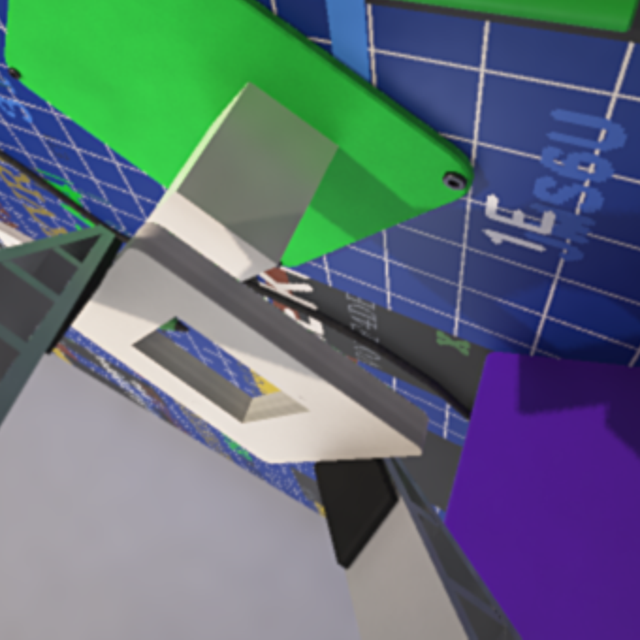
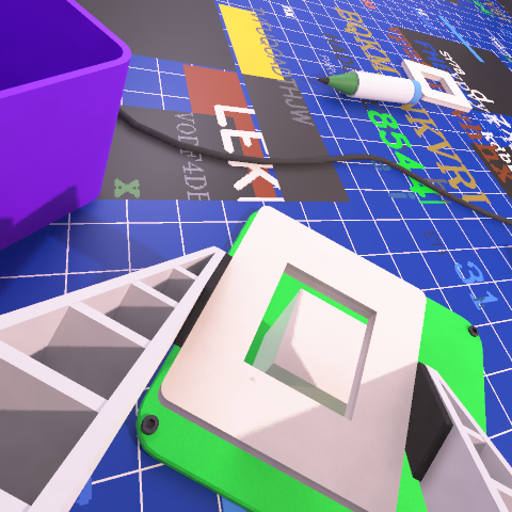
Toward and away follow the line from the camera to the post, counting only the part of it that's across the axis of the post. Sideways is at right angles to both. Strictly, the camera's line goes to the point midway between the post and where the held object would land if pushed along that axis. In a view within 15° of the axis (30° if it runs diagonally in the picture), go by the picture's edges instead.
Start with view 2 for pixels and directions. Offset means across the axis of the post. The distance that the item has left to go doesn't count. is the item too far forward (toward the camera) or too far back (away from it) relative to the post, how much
too far forward, 18.1 mm
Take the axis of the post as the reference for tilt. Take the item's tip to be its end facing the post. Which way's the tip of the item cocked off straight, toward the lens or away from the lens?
Away
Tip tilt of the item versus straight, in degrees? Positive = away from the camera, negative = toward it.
+6°
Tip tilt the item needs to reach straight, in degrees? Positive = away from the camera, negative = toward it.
-6°
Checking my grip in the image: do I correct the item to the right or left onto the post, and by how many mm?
Right, 3.6 mm
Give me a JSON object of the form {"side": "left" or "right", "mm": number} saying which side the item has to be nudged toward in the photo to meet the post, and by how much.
{"side": "right", "mm": 3.6}
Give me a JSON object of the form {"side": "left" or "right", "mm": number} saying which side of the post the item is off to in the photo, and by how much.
{"side": "left", "mm": 3.6}
